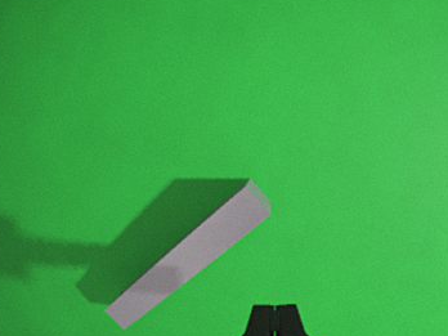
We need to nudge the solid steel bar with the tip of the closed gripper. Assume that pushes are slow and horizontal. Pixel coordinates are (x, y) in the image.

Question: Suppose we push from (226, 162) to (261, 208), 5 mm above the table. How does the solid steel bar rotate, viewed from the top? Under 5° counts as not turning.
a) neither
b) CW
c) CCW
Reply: b
